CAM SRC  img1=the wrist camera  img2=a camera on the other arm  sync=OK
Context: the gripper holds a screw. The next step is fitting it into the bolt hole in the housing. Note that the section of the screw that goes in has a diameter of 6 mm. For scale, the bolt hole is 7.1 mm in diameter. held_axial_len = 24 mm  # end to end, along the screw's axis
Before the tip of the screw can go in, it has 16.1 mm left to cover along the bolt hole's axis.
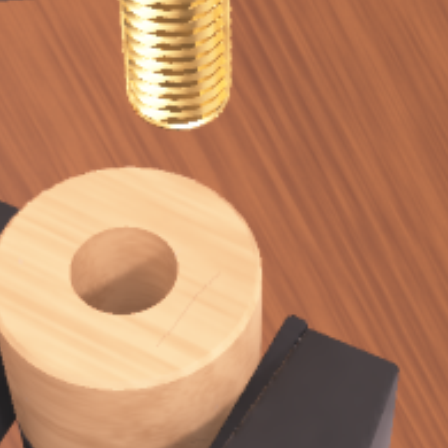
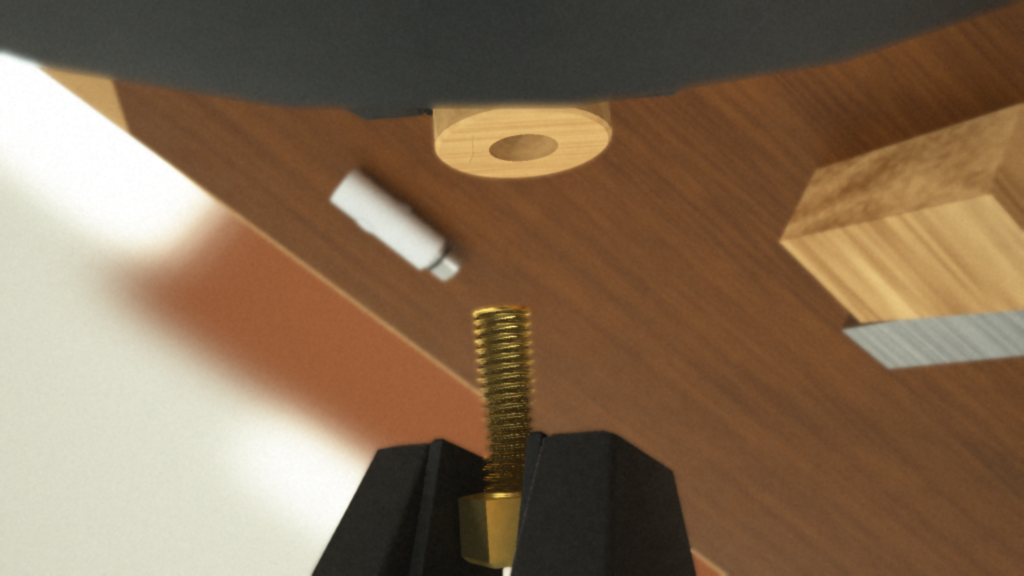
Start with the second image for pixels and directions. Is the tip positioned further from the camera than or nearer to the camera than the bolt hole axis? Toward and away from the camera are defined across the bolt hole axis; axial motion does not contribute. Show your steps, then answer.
The second image: tip at [501, 310], bolt hole at [523, 148]
The first image: tip at [179, 93], bolt hole at [123, 269]
Let g be the gap along the axis, d the offset away from the second image's camera, and s the offset to the right in the second image
s ≈ -3.5 mm
In the second image it looks 15.8 mm out along the axis: 0.93 g + 0.38 d + 0.01 s = 15.8
In the first image it looks 4.3 mm across the axis (right is positive): 0.57 d - 0.82 s = 4.3
Solving: g = 16.0 mm, d = 2.5 mm
Answer: further
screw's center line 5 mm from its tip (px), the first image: [176, 30]
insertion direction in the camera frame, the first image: [0.03, 0.53, 0.85]
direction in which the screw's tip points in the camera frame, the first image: [0.03, 0.53, 0.85]
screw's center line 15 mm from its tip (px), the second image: [512, 462]
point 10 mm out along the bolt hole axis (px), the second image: [531, 243]
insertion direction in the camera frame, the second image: [-0.07, -0.98, 0.19]
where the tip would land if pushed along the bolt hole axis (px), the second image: [490, 159]
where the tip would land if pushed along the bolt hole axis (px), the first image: [188, 262]

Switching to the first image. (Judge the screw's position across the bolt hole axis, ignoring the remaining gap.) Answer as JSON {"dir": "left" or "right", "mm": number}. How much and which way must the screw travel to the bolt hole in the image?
{"dir": "left", "mm": 4.3}

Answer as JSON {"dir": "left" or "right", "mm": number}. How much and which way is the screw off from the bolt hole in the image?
{"dir": "right", "mm": 4.3}
